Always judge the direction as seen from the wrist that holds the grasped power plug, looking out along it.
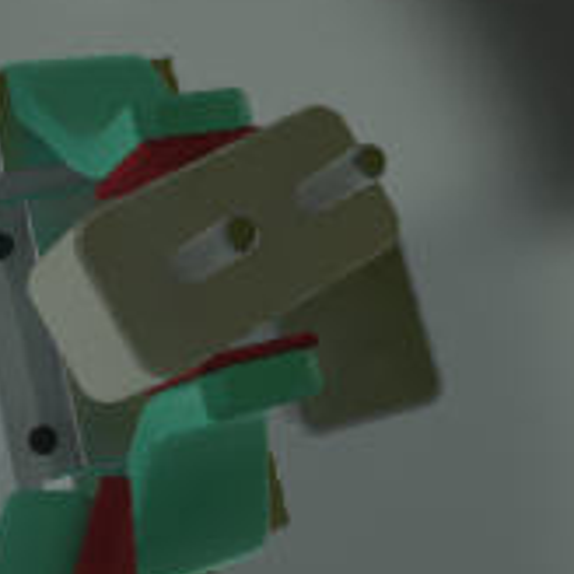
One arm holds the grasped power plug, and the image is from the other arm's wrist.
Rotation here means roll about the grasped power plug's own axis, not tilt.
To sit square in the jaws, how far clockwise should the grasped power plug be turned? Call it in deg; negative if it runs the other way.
-17
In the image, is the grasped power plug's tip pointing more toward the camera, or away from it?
toward
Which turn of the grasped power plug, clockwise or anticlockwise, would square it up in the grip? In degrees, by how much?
anticlockwise, 17°
